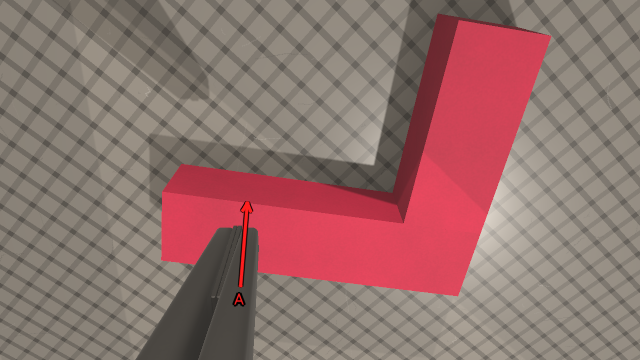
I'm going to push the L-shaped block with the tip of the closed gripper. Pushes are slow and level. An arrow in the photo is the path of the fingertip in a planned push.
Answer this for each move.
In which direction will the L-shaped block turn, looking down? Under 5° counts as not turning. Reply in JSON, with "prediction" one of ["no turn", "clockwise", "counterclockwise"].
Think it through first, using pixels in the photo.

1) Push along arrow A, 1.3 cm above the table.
Center of mass: (369, 193)
Path: (240, 285) to (247, 203)
Looking along the push, its line passes 4.7 cm left of the center of mass.
Pushing on the left turns it clockwise.
Answer: {"prediction": "clockwise"}
